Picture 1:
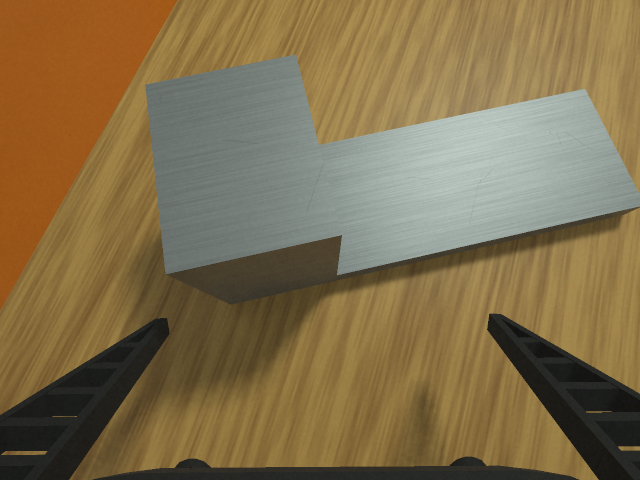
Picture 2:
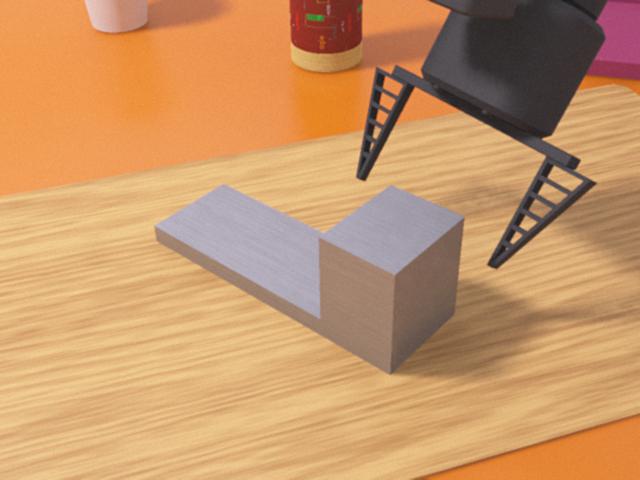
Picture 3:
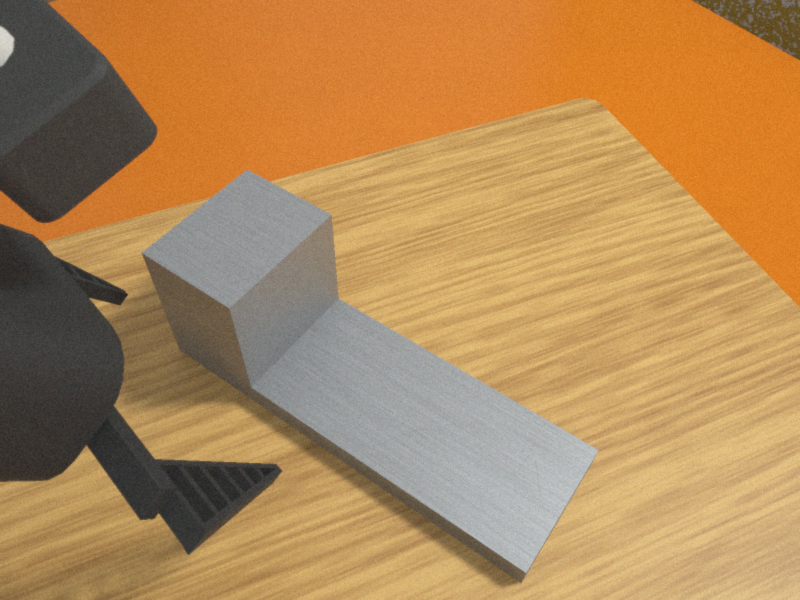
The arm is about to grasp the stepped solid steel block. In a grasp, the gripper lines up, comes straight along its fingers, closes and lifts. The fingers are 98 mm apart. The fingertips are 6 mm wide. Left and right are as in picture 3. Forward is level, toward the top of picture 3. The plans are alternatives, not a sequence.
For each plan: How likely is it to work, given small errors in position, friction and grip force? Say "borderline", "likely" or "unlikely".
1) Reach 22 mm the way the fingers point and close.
unlikely
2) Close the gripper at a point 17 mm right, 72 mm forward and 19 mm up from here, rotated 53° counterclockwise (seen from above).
unlikely
